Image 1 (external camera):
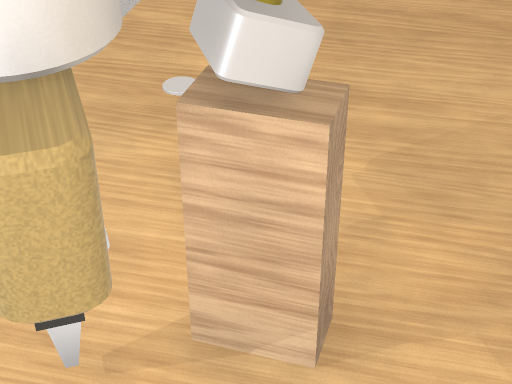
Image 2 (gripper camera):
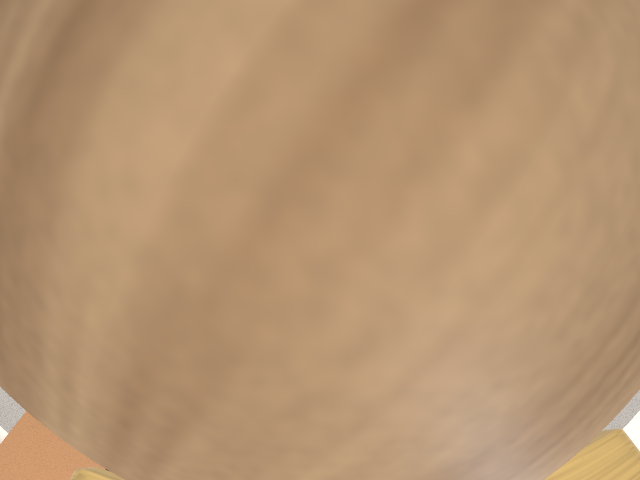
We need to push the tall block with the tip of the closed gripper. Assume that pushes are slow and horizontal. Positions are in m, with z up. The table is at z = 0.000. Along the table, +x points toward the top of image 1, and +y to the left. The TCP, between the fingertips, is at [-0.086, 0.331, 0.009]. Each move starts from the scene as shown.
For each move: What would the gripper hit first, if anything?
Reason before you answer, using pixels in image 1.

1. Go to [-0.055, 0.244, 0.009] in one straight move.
Path of the gripper's tip: [70, 358] to [294, 302]
Height above the table: 0.009 m to 0.009 m
After 0.031 m, a finger hits the tall block at [181, 167].
Answer: The tall block

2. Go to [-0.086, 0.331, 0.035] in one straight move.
Path of the gripper's tip: [70, 358] to [60, 307]
Height above the table: 0.009 m to 0.035 m
Nothing is in the way.
Answer: Nothing

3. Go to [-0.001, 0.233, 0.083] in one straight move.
Path of the gripper's tip: [70, 358] to [319, 82]
Height above the table: 0.009 m to 0.083 m
After 0.039 m, a finger hits the tall block at [178, 118].
Answer: The tall block
